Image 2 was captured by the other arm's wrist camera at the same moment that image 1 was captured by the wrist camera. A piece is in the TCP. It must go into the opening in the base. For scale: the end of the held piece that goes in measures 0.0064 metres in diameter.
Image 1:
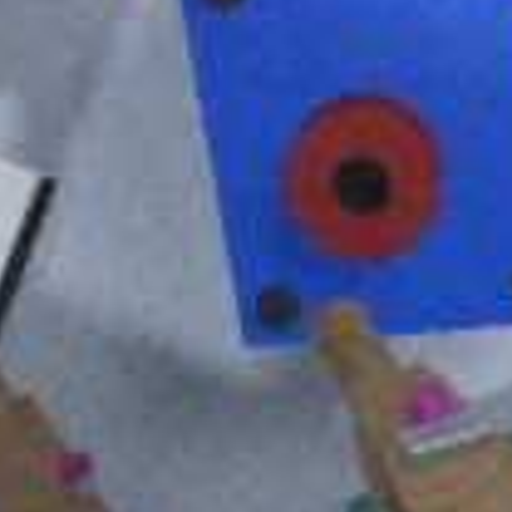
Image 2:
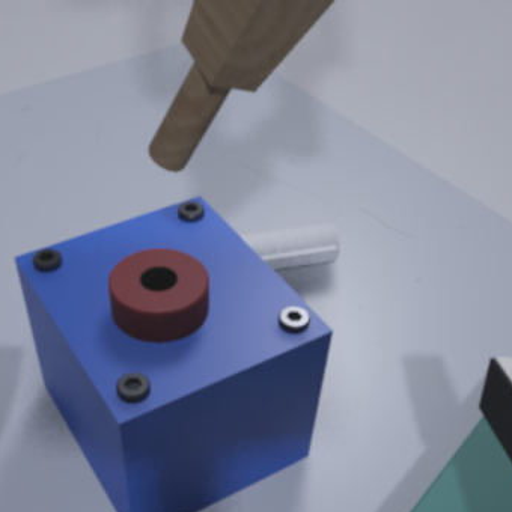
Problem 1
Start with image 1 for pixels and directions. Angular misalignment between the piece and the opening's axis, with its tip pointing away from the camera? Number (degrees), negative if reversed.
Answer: -5
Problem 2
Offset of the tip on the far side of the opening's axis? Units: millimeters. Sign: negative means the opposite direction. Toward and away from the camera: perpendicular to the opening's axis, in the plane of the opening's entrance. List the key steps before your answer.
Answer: Image 1: tip at (336,323), opening at (361,186)
Image 2: tip at (166,158), opening at (158,278)
Let g be the gap along the axis, d the offset away from image 1's camera, and s the offset to the right in image 1
s ≈ 2.0 mm
In image 1 it looks 14.5 mm out along the axis: 0.27 g + 0.96 d - 0.02 s = 14.5
In image 2 it looks 18.5 mm out along the axis: 0.76 g - 0.65 d + 0.01 s = 18.5
Solving: g = 30.0 mm, d = 6.7 mm
So: 6.7
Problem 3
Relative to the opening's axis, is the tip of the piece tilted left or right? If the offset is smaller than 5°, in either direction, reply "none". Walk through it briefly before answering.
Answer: Tip at (336,323)
30 mm back along its center line: (439,489)
If it were straight, that would be at (302,438)
The difference has a component of 148.7 px right
At about 10.89 px/mm, that's 148.7 / 10.89 = 13.7 mm
Its tail end leans asin(13.7 / 30) = 27° that way, so its tip points left
So: Left
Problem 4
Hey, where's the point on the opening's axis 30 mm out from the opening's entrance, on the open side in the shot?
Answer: (336,261)
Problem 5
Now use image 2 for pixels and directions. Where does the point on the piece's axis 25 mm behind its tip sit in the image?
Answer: (248,13)
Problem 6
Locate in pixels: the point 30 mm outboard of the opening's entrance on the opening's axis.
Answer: (151,136)
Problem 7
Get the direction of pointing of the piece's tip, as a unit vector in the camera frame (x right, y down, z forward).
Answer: [-0.47, 0.57, 0.68]
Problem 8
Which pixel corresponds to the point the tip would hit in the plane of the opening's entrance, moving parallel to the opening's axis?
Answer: (171,301)
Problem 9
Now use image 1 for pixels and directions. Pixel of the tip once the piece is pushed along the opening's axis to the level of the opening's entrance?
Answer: (361,241)
